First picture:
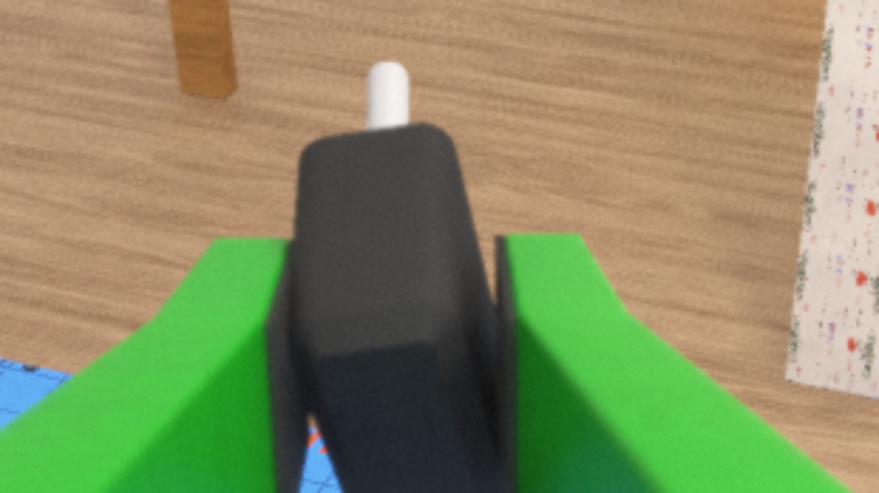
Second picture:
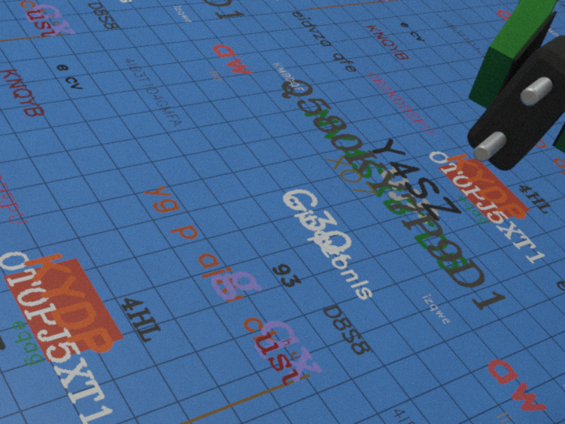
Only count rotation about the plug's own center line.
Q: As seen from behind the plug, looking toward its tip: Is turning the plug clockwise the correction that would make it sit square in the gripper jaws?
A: Yes

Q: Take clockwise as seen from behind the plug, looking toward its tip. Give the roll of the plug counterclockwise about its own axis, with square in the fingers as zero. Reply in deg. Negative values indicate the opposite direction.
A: 10

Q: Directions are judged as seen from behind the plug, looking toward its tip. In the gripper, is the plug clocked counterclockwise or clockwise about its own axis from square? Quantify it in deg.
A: Counterclockwise, 10°
